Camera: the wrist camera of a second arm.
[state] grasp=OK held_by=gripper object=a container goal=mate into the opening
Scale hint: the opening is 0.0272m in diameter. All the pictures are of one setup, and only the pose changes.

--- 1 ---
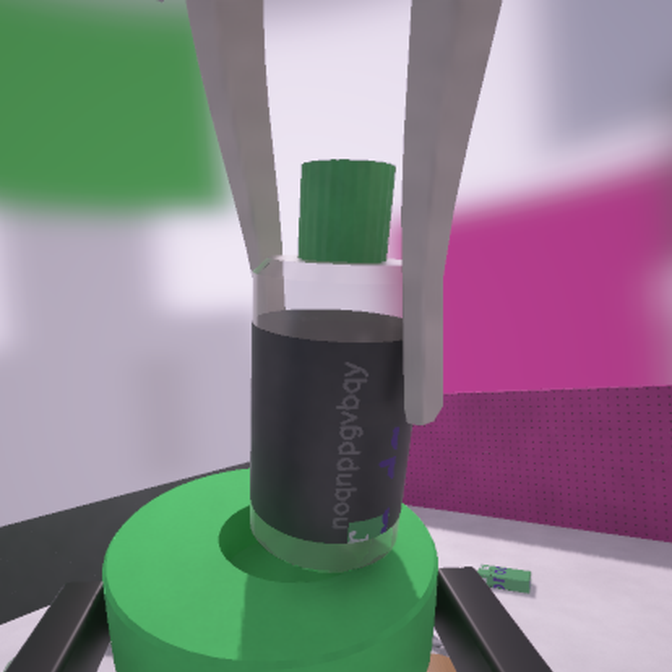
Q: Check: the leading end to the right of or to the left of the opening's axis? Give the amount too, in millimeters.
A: 4.9 mm right
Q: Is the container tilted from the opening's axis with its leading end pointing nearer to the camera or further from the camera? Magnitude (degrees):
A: 4° further
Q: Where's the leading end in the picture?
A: [322, 529]
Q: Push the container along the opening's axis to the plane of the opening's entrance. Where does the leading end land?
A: [322, 542]

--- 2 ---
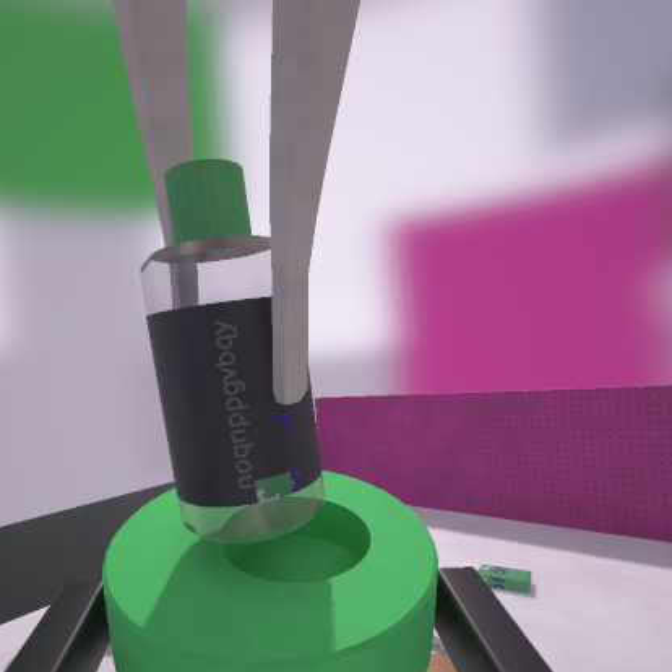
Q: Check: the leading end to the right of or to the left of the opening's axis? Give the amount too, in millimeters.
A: 6.8 mm left
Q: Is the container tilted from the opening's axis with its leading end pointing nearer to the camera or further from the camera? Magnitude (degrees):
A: 8° nearer
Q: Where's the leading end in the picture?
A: [255, 515]
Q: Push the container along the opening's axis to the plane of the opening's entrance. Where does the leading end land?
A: [256, 538]

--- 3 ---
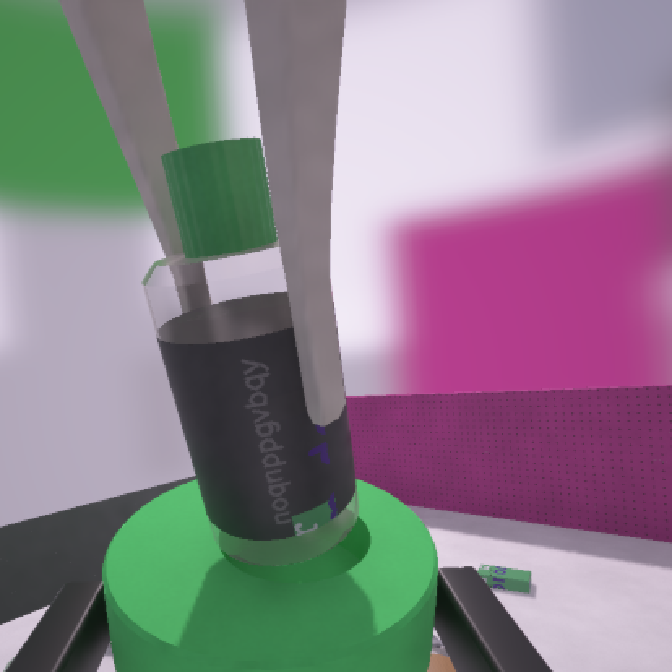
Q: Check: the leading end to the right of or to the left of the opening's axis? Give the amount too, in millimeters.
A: 1.3 mm left
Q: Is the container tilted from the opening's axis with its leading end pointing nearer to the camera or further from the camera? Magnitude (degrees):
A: 8° further
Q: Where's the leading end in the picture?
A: [286, 519]
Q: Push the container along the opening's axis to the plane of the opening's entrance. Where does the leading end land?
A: [286, 544]

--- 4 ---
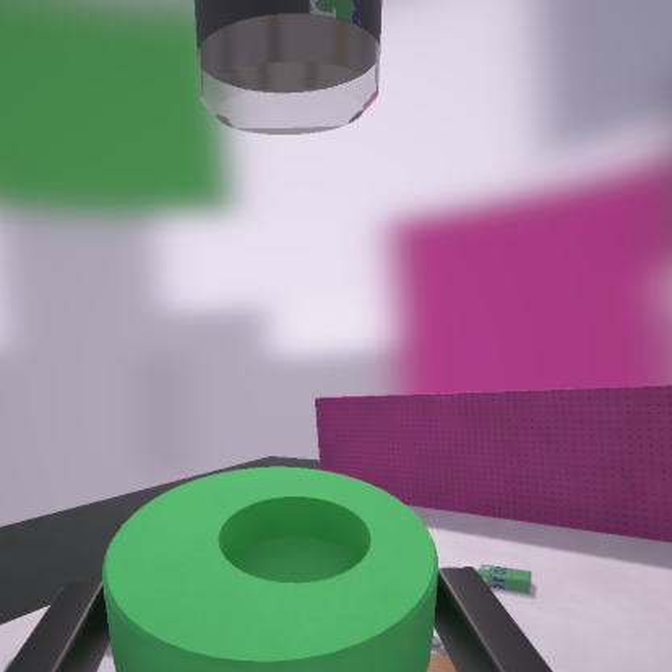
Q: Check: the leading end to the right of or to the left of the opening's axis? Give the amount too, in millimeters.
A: 0.0 mm
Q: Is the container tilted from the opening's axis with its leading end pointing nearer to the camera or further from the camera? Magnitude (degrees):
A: 0°
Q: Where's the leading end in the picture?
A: [289, 115]
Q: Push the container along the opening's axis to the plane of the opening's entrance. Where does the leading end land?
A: [294, 533]

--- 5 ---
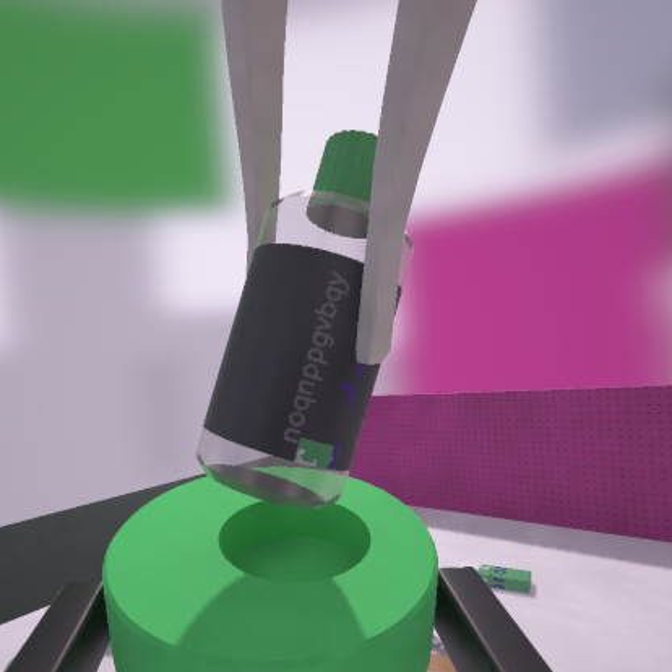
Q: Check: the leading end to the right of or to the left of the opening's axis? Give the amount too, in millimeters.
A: 4.8 mm left
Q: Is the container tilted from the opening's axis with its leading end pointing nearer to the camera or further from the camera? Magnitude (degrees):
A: 15° nearer
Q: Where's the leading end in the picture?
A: [265, 484]
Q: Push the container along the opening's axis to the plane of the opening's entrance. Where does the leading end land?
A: [267, 547]
